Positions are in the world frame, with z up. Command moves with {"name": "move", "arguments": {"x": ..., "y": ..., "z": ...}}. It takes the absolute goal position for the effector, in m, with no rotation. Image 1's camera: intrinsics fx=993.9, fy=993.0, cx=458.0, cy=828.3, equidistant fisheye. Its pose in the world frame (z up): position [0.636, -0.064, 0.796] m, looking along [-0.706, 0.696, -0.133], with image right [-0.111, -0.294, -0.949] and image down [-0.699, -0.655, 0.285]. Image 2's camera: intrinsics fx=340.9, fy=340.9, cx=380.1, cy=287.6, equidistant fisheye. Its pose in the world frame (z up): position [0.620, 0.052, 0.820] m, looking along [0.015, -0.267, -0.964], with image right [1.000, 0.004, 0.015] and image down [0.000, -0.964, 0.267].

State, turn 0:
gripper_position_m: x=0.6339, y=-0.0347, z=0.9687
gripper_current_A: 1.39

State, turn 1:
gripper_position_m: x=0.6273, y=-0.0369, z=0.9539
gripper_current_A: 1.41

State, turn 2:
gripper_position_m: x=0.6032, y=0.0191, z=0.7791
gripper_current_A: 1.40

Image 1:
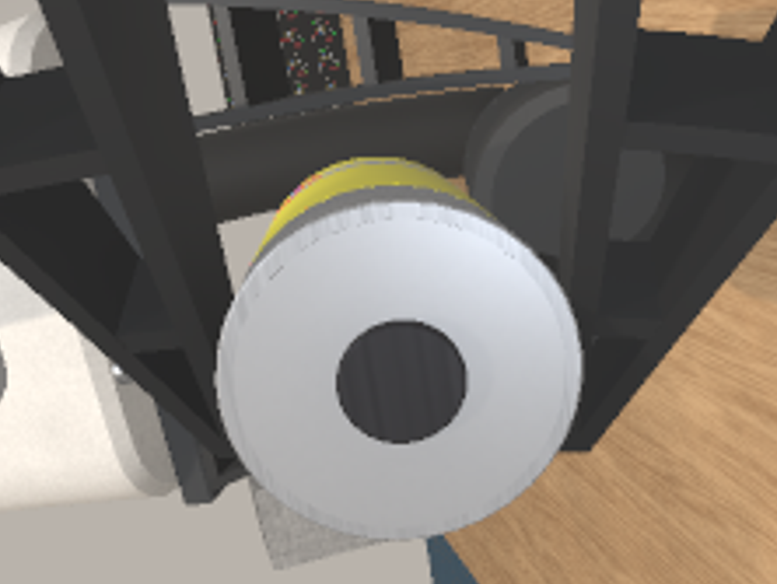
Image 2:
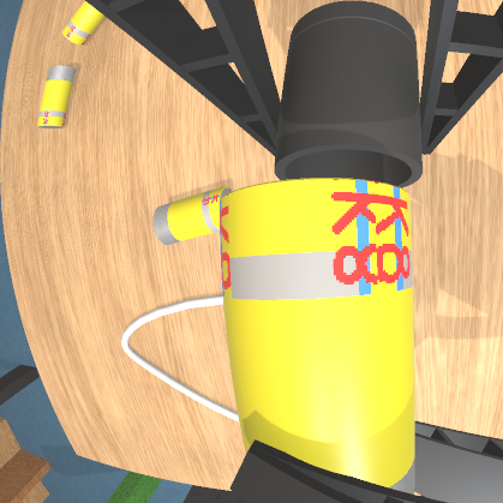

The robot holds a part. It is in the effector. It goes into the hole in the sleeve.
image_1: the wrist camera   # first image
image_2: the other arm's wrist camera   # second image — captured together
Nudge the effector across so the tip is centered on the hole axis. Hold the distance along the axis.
{"name": "move", "arguments": {"x": 0.6054, "y": 0.0112, "z": 0.7515}}
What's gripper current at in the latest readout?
1.40 A
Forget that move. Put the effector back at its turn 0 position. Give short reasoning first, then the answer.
Now at x=0.6032, y=0.0191, z=0.7791
Move by x=0.0307, y=-0.0538, z=0.1896
x: 0.6032 + 0.0307 = 0.6339
y: 0.0191 - 0.0538 = -0.0347
z: 0.7791 + 0.1896 = 0.9687
Answer: {"name": "move", "arguments": {"x": 0.6339, "y": -0.0347, "z": 0.9687}}
